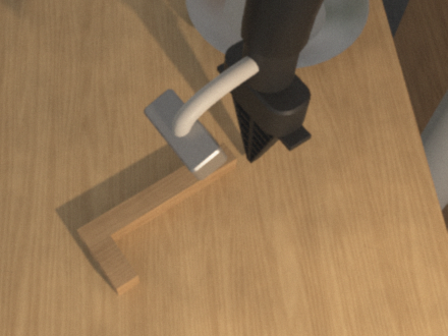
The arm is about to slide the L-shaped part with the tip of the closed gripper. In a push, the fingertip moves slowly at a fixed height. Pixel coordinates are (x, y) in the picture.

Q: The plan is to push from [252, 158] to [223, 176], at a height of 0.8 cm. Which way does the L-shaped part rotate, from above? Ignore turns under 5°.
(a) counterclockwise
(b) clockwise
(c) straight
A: c
